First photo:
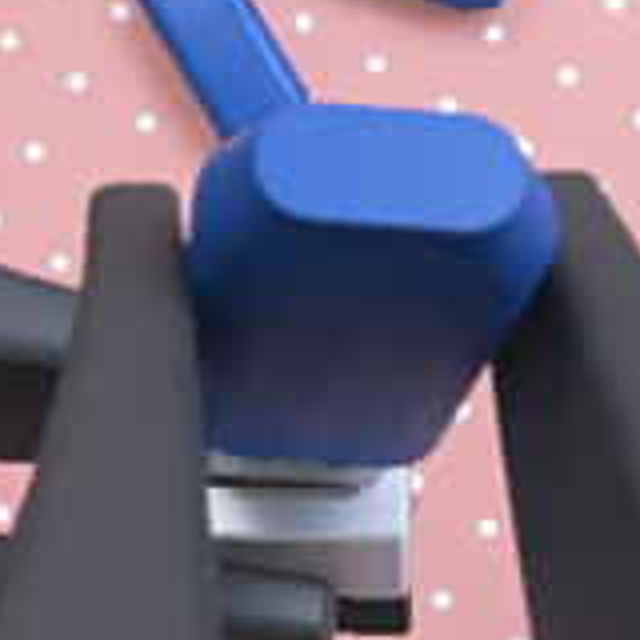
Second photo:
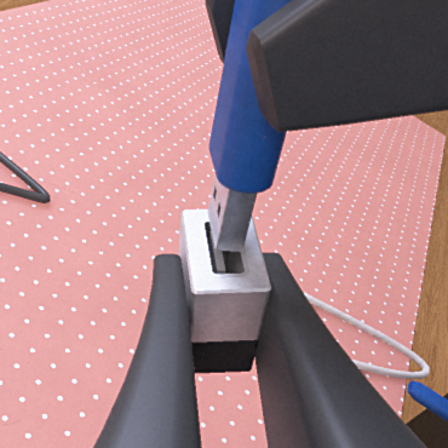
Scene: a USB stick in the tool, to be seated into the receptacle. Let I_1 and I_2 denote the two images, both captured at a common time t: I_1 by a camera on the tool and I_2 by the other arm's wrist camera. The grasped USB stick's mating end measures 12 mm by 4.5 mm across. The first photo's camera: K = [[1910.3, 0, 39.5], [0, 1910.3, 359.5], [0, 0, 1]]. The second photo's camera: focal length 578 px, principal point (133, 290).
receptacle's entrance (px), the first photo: (264, 453)
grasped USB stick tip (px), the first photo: (293, 450)
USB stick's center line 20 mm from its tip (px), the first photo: (323, 363)
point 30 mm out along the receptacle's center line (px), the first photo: (219, 257)
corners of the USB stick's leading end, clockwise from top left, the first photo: (211, 413), (380, 427), (377, 489), (206, 474)
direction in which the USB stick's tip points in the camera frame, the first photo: [0.04, 0.31, 0.95]
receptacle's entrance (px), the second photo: (223, 246)
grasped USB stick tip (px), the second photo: (224, 231)
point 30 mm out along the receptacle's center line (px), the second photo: (246, 79)
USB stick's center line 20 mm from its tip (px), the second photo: (249, 117)
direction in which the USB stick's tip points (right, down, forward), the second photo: [-0.09, 0.78, 0.62]
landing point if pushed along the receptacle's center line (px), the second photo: (223, 237)
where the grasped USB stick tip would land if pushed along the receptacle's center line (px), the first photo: (294, 457)

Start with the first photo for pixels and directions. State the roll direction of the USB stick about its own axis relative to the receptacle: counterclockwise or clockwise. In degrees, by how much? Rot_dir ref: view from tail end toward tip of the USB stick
2° clockwise

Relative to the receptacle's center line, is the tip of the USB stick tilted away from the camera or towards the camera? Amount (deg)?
8° away

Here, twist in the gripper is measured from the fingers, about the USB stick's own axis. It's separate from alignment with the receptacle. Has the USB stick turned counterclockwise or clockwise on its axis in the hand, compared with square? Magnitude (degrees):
7° clockwise

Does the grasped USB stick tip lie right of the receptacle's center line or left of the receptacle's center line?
right

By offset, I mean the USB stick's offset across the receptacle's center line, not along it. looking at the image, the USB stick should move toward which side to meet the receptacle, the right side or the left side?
the left side

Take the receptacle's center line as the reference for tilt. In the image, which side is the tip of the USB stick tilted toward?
Left

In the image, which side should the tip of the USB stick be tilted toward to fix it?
Right

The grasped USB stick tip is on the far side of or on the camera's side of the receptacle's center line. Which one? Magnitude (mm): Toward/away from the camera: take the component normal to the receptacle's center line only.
0.8 mm to the camera's side

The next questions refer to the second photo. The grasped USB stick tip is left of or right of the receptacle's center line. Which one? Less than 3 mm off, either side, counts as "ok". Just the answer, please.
ok

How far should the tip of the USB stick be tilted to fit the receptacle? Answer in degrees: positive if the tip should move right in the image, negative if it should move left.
+4°
